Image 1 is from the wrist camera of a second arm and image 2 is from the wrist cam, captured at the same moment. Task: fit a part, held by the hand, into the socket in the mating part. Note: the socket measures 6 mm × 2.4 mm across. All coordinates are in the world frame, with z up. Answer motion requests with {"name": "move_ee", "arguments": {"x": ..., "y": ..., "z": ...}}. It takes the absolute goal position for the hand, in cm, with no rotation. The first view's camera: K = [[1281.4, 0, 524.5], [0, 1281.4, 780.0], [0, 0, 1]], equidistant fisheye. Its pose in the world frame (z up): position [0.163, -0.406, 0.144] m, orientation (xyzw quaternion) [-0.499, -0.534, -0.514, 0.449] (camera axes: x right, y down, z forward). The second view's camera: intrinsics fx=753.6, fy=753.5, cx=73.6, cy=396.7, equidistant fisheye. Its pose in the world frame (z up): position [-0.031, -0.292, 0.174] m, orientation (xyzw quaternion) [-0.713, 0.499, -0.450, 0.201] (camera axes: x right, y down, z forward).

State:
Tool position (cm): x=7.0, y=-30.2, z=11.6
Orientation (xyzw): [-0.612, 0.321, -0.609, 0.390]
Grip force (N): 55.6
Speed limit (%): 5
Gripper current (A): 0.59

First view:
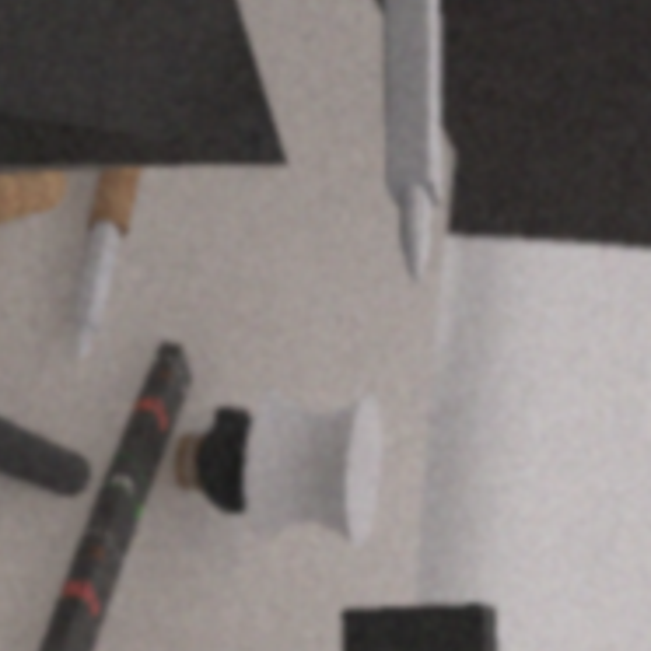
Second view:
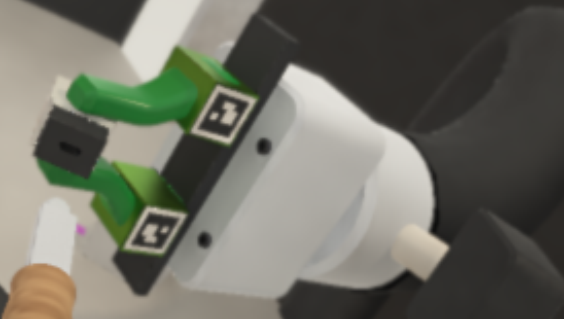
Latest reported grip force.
55.6 N
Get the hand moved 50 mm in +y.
{"name": "move_ee", "arguments": {"x": 7.0, "y": -25.2, "z": 11.6}}
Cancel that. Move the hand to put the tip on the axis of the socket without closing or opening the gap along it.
{"name": "move_ee", "arguments": {"x": 7.0, "y": -30.2, "z": 11.6}}
